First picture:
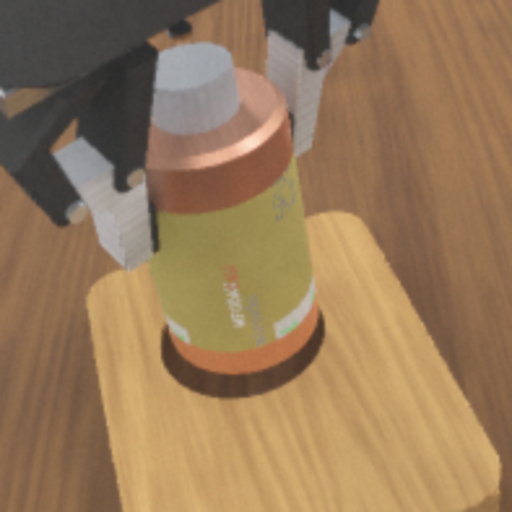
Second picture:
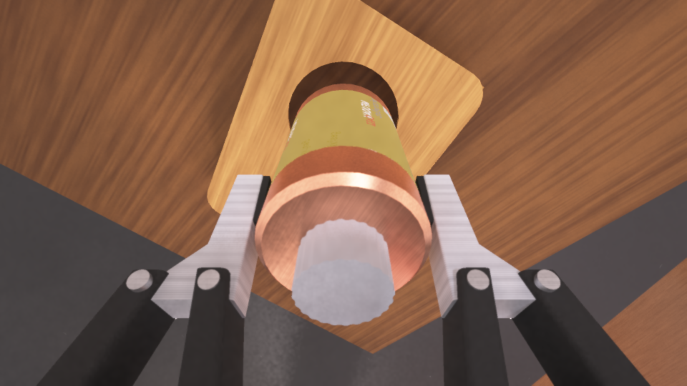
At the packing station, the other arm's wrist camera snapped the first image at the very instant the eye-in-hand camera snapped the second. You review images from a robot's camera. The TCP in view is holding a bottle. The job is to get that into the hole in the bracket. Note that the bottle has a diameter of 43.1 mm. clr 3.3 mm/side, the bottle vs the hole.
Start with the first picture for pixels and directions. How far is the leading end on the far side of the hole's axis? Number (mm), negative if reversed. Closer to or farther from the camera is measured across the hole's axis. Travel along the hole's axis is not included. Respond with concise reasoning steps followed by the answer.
The first picture: leading end at (244, 321), hole at (241, 333)
The second picture: leading end at (343, 132), hole at (343, 120)
Let g be the gap along the axis, d the offset away from the first picture's camera, and s the offset to the right in the first picture
s ≈ 1.8 mm
In the first picture it looks 3.2 mm out along the axis: 0.69 g + 0.72 d = 3.2
In the second picture it looks 5.3 mm out along the axis: 0.35 g - 0.79 d + 0.5 s = 5.3
Solving: g = 7.1 mm, d = -2.4 mm
Answer: -2.4
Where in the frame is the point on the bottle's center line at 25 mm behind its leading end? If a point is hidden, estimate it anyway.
(229, 257)
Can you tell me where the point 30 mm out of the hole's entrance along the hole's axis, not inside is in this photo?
(223, 259)
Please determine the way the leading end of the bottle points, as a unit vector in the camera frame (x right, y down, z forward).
[0.14, 0.82, 0.56]
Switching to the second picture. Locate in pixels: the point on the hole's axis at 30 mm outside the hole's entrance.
(343, 149)
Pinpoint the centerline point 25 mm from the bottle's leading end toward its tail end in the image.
(343, 159)
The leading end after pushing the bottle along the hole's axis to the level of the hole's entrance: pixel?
(343, 126)
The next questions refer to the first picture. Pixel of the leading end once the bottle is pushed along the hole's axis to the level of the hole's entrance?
(248, 337)
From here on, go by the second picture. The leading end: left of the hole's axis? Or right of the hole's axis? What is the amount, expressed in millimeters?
0.2 mm right
